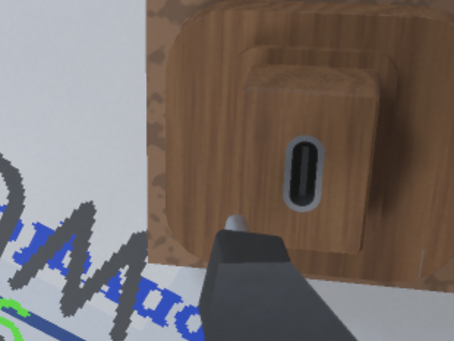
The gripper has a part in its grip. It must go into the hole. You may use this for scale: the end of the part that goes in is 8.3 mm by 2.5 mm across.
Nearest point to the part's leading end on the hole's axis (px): (300, 190)

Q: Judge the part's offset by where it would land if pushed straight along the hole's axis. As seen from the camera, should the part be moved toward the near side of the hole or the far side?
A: near
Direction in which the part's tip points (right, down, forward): [0.00, -0.51, 0.86]
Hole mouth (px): (303, 174)
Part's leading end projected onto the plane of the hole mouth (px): (235, 225)

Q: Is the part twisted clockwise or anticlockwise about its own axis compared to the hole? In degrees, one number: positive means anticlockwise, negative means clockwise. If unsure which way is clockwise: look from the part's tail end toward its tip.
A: -10.9
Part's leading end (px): (230, 242)

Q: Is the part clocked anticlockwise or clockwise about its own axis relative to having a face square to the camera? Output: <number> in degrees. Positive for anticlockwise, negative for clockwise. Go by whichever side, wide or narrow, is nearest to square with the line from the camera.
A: -26.1
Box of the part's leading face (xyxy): [215, 213, 246, 270]
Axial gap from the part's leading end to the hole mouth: 4.2 mm

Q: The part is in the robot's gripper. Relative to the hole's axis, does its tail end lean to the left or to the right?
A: Right
